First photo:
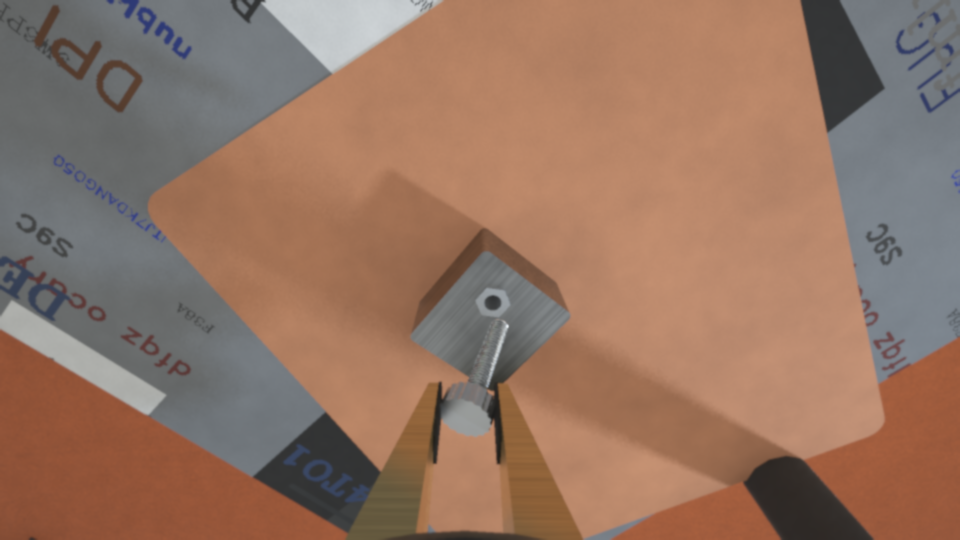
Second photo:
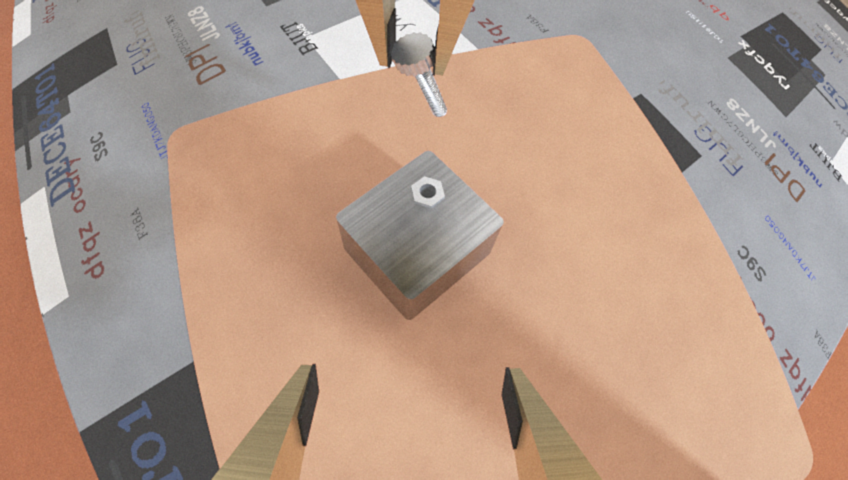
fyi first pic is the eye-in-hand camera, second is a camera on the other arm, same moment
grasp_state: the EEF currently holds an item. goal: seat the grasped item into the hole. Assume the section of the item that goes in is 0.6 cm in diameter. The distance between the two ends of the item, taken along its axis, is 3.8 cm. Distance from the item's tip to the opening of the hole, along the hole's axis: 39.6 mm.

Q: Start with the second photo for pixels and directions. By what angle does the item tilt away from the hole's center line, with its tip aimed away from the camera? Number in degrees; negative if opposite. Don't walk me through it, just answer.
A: 8
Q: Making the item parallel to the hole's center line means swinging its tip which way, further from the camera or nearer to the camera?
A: Nearer
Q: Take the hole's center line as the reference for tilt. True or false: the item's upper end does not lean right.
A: true
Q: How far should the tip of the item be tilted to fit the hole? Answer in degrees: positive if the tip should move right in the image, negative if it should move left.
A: -18°
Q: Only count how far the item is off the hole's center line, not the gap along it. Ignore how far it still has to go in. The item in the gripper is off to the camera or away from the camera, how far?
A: Away from the camera, 12.5 mm.
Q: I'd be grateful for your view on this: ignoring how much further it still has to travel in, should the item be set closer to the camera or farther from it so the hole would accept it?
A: closer
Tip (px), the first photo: (499, 325)
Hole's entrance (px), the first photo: (492, 302)
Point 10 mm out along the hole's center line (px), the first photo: (493, 314)
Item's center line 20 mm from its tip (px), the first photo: (483, 368)
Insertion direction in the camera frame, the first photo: [-0.01, -0.40, 0.92]
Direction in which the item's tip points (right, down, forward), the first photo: [0.28, -0.52, 0.81]
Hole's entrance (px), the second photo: (427, 190)
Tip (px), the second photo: (439, 111)
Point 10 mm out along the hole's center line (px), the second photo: (429, 178)
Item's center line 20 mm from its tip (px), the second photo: (426, 80)
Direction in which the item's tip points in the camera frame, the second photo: [0.27, 0.31, 0.91]
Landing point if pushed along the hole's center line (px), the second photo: (433, 167)
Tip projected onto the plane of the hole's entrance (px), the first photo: (494, 276)
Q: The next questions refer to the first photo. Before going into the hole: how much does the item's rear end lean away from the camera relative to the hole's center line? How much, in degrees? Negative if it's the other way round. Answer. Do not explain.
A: 7
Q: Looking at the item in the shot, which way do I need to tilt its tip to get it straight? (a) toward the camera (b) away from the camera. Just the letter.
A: b
